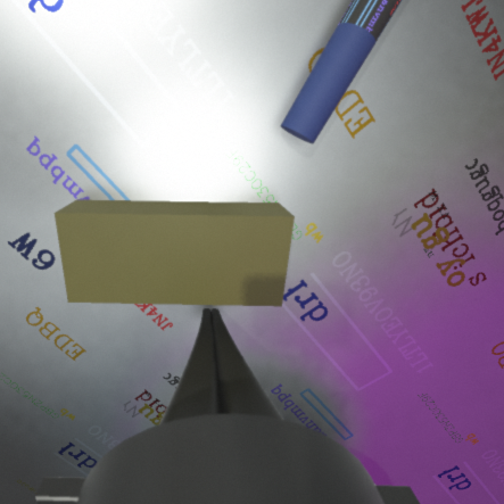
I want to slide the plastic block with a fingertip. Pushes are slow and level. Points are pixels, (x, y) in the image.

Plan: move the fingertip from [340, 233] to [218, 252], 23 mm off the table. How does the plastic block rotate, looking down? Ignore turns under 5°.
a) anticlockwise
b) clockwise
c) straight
c

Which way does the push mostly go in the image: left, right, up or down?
left
